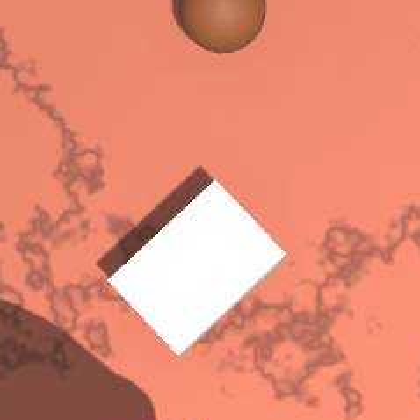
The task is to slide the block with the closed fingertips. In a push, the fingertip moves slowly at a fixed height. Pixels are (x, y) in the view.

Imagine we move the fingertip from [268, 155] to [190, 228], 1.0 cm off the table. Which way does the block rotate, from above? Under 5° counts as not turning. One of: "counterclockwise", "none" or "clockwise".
counterclockwise
